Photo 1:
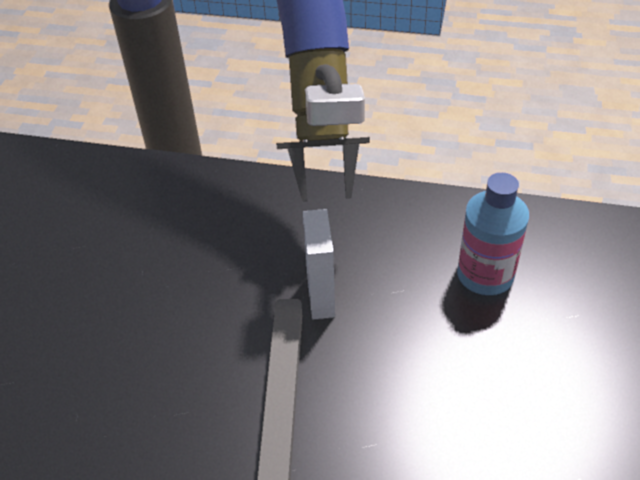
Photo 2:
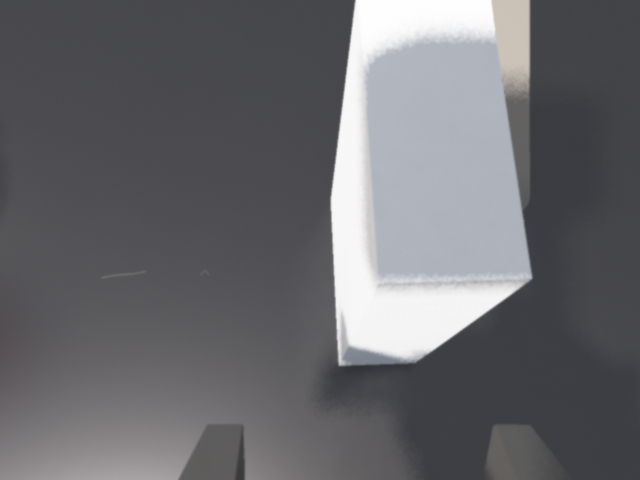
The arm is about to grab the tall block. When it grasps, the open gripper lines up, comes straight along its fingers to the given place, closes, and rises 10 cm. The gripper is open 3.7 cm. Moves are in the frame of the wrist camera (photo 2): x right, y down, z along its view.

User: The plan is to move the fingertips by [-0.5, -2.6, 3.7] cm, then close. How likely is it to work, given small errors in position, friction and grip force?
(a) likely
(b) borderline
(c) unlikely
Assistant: c

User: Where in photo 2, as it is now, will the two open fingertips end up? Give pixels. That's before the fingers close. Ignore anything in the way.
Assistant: [241, 266] and [416, 268]

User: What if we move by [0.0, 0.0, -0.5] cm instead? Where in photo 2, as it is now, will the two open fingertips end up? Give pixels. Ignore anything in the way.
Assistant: [240, 458] and [497, 458]

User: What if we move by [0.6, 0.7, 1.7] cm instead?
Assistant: [289, 453] and [495, 453]

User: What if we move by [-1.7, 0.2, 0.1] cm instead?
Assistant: [134, 458] and [376, 458]

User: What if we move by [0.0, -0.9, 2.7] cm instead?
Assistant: [261, 355] and [450, 356]
